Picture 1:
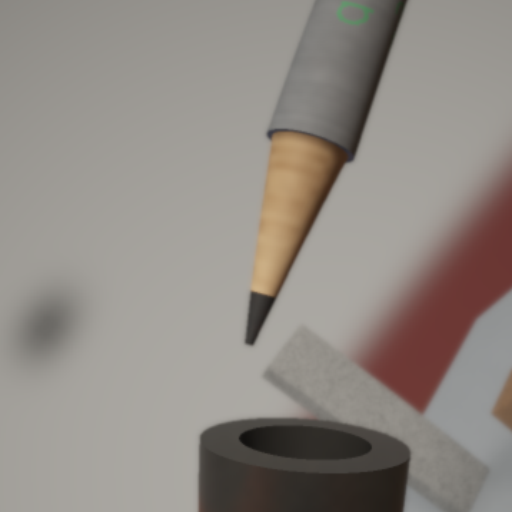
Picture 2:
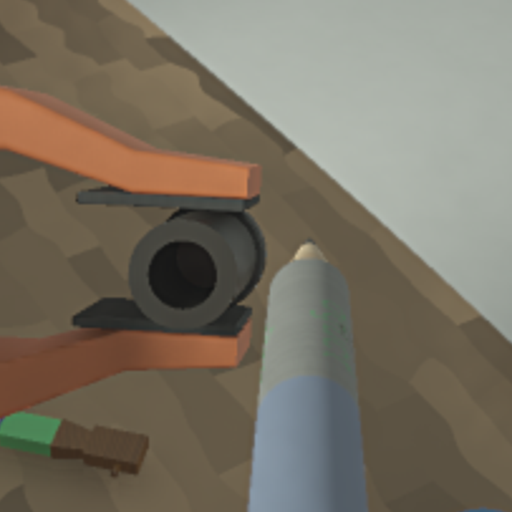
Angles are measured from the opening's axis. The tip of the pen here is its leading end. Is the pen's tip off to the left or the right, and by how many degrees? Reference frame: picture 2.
The left, 2.9°
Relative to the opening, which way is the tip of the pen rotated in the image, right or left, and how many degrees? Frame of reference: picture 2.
Left, 2.9 degrees
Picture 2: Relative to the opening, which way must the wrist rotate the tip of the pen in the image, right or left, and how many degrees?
Right, 2.9 degrees
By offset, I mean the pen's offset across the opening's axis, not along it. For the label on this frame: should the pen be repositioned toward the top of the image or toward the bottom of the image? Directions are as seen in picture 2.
Bottom
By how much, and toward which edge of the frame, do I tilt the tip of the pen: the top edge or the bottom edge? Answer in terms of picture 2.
12.4° toward the bottom edge
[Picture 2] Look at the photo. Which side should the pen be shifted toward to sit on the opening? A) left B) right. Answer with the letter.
A
